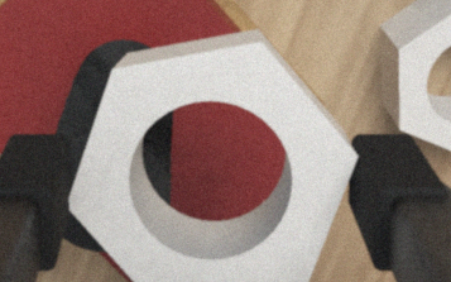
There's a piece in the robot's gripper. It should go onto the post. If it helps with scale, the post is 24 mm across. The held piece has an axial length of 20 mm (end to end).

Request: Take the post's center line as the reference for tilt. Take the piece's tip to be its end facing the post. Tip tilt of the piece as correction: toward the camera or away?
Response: As correction, the tip should be tilted 9° toward the camera.

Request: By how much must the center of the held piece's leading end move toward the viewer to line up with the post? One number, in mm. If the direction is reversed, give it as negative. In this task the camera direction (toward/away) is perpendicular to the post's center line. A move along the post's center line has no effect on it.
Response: -10.9

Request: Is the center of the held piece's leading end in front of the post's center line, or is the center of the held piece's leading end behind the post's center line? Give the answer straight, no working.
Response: in front

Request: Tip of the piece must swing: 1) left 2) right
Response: 1

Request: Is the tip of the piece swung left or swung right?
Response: It's swung right.

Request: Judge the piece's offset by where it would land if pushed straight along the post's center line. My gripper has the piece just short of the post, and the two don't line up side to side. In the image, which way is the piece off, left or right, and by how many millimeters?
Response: Right, 18.5 mm

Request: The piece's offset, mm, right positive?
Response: 18.5 mm
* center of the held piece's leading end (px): (213, 152)
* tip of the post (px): (103, 195)
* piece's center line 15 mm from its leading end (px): (211, 172)
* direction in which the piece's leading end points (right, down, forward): [0.05, -0.19, 0.98]
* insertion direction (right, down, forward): [0.00, -0.34, 0.94]
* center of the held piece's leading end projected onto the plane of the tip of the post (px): (212, 144)
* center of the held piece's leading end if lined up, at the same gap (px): (102, 203)
